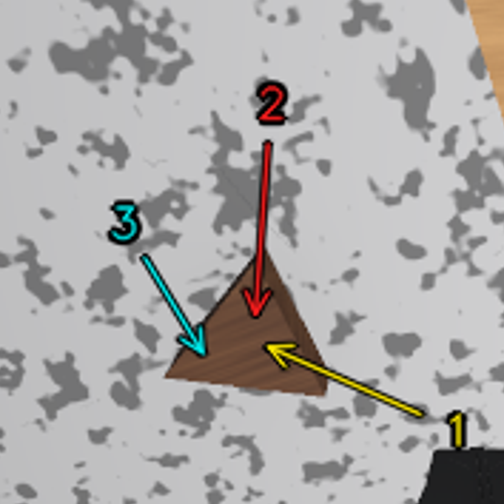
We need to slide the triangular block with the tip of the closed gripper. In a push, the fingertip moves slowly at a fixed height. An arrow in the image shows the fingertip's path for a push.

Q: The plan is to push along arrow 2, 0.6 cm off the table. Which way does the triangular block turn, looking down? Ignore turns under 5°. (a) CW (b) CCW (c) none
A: c
